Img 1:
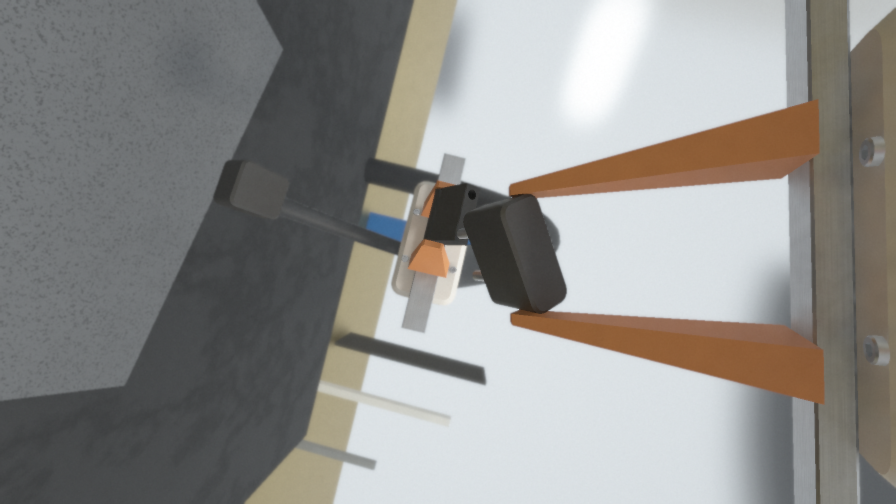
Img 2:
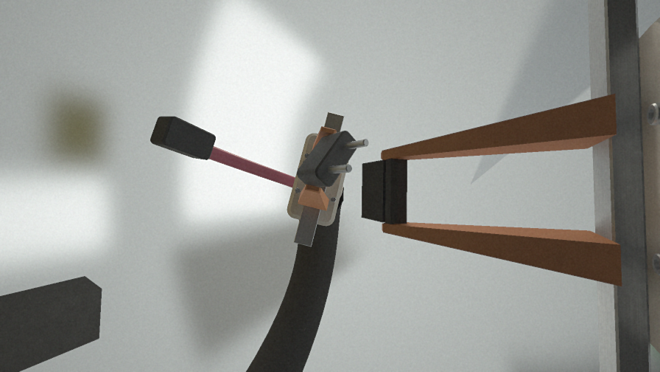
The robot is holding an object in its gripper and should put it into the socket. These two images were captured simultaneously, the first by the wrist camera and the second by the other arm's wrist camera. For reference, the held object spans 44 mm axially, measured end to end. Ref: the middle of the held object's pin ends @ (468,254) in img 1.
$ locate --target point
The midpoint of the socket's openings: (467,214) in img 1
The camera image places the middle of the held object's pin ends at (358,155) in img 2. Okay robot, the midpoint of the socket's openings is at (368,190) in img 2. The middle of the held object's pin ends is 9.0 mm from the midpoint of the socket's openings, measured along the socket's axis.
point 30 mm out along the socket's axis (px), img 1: (517,210)
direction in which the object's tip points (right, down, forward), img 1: [-0.42, 0.01, 0.91]
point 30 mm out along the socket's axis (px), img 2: (344,189)
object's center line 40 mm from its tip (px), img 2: (320,160)
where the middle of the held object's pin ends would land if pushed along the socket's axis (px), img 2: (366,153)
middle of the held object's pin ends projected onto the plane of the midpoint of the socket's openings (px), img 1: (455,254)

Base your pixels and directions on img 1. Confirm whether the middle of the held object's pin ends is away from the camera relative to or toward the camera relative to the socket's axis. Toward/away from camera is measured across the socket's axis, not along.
toward

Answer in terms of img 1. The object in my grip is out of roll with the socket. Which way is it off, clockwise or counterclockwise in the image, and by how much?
Counterclockwise, by 38°.

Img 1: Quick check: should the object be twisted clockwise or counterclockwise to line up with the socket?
clockwise

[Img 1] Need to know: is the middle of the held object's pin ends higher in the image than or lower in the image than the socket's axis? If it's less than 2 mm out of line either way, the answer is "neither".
lower

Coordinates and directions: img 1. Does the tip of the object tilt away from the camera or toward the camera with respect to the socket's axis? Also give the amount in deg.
away, 12°

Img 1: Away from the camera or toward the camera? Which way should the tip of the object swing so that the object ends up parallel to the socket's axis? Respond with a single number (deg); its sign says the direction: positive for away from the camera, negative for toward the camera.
-12

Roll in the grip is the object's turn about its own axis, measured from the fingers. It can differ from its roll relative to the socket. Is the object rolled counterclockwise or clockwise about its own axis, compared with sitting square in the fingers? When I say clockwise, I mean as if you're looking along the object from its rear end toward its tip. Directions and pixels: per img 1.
counterclockwise

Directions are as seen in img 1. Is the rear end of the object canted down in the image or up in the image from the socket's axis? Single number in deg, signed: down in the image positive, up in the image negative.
-3

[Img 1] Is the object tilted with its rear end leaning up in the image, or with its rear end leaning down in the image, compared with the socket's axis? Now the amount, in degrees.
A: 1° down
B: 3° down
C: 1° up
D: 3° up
D

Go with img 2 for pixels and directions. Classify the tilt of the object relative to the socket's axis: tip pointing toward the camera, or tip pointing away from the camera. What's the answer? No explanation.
away
